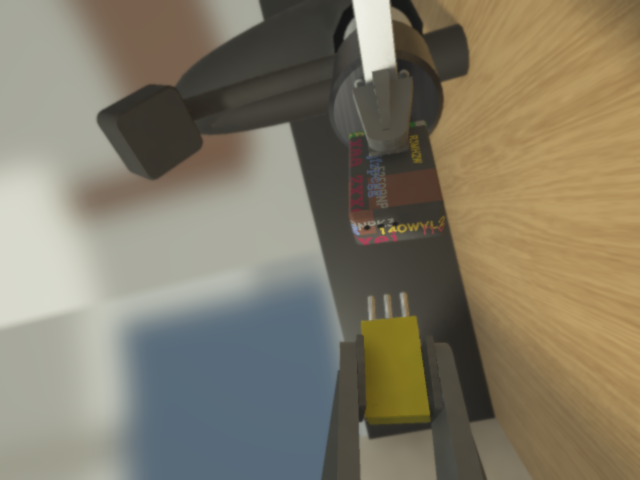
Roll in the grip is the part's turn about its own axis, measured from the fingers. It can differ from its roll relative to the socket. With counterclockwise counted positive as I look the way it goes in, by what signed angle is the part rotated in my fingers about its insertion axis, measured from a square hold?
13°
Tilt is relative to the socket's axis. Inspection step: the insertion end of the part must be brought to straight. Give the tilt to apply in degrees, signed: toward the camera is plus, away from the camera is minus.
-2°
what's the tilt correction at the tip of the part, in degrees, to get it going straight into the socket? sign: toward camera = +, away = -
-2°
